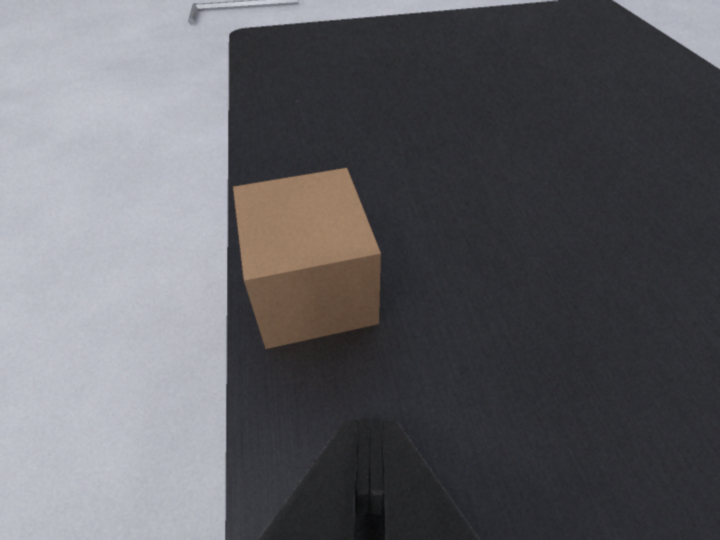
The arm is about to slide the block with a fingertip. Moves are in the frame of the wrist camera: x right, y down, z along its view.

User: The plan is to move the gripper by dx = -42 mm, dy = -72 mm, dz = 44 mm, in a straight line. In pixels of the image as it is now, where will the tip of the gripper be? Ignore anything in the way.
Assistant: [235, 153]

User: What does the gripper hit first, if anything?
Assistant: The block
